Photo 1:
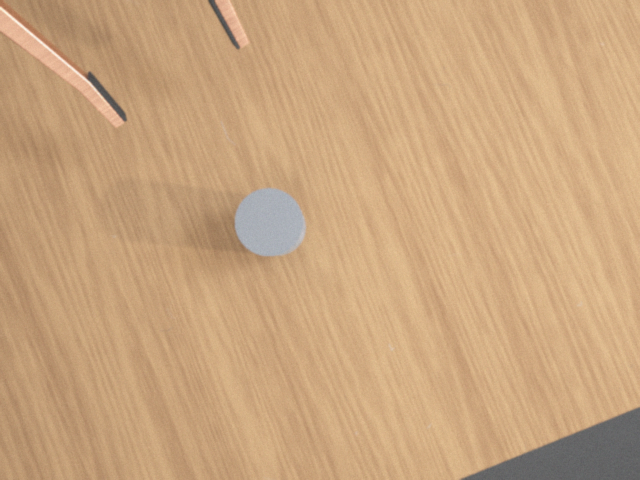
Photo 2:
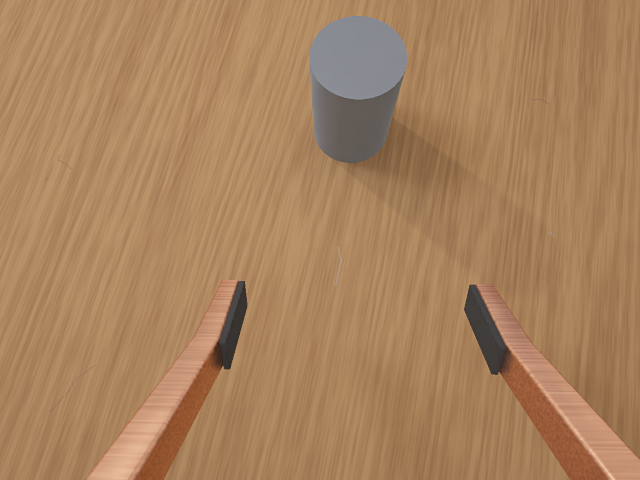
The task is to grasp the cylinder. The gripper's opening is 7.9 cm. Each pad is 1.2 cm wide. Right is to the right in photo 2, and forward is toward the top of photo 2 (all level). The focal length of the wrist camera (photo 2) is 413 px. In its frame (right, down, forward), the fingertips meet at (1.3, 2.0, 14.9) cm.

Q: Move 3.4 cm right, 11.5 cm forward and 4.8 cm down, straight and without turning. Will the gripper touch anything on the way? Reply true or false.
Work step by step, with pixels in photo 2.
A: Path of the gripper's tip: (355, 295) to (407, 94)
Height above the table: 6.1 cm to 1.2 cm
After 9.8 cm, a finger hits the cylinder at (318, 118).
Answer: true

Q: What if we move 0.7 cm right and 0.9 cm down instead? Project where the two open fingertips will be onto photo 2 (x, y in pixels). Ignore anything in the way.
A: (270, 296) and (478, 299)
